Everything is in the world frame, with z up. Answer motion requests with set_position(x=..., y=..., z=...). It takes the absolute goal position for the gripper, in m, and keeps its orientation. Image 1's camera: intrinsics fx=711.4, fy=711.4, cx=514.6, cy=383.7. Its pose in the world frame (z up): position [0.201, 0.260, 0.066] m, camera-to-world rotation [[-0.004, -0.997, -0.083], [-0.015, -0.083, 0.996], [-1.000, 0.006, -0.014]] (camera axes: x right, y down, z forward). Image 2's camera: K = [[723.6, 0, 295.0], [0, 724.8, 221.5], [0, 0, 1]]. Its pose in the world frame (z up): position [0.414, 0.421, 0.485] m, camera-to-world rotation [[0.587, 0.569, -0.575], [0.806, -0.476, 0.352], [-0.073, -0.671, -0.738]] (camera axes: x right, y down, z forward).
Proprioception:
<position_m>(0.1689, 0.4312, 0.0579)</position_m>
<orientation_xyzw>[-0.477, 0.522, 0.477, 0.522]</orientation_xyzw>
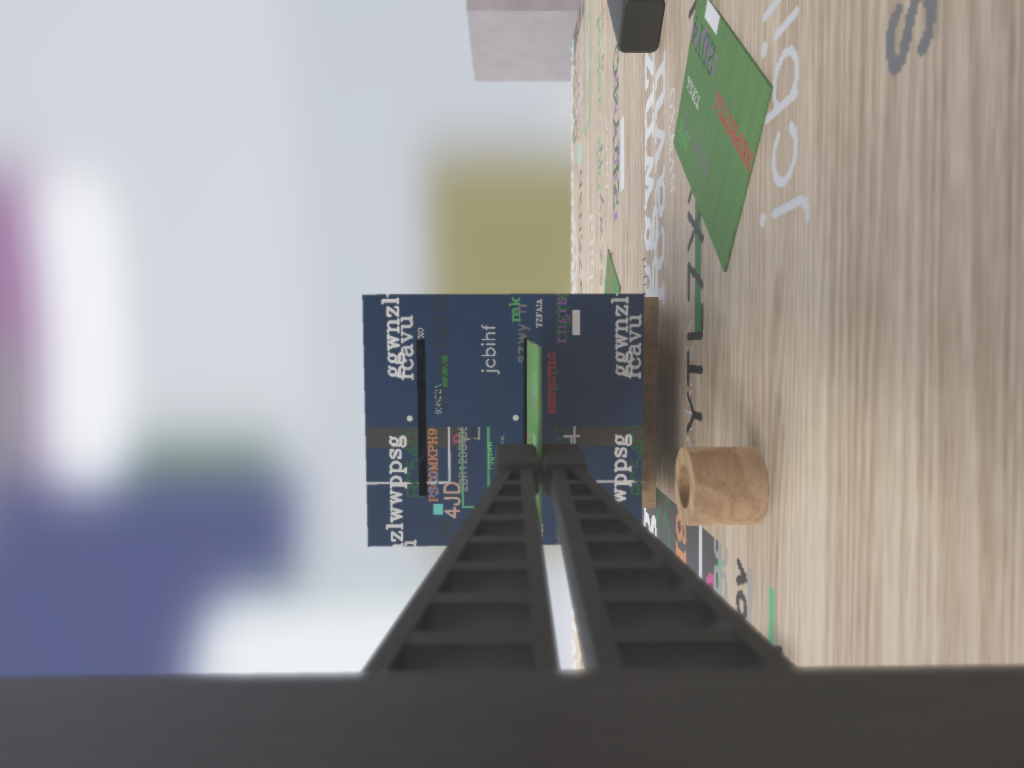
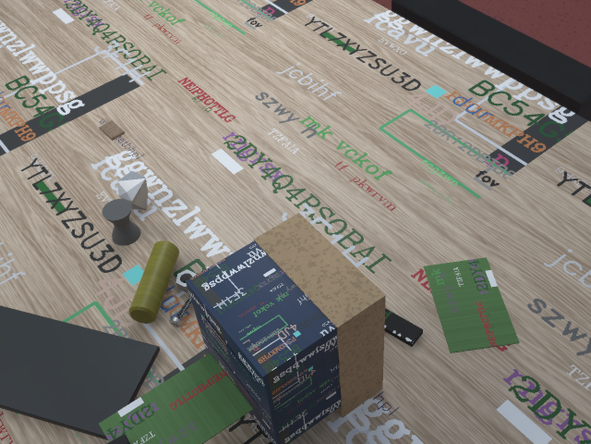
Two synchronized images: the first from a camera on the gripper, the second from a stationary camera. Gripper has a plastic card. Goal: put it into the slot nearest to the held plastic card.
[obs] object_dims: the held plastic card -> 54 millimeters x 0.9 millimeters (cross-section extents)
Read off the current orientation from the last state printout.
[-0.477, 0.522, 0.477, 0.522]
